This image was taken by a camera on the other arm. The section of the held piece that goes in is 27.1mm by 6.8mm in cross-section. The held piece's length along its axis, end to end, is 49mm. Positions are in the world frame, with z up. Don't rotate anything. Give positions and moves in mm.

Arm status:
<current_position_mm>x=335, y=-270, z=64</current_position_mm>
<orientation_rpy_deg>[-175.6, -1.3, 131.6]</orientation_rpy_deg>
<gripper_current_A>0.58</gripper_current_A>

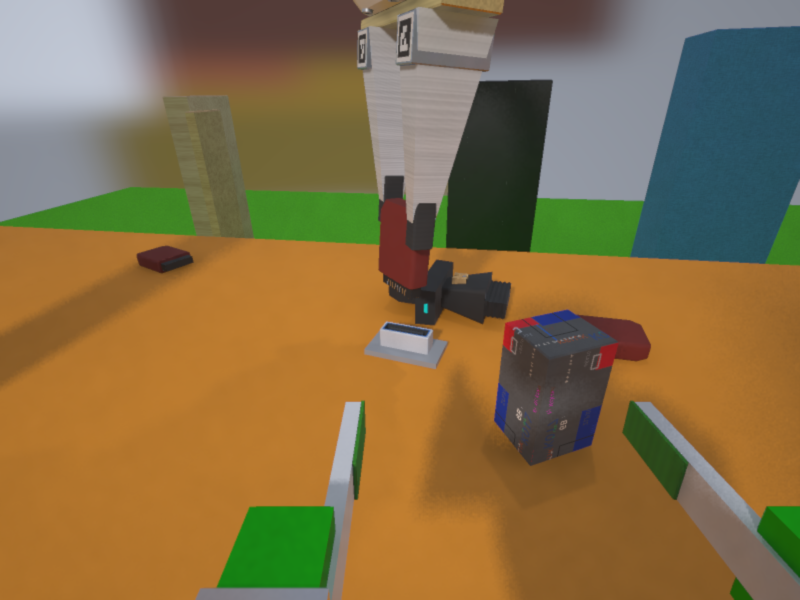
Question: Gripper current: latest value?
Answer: 0.58 A

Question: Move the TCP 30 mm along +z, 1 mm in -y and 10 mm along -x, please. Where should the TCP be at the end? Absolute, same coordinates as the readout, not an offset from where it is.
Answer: x=325, y=-271, z=94

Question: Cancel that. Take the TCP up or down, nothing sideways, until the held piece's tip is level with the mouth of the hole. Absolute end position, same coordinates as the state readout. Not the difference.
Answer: x=335, y=-270, z=35
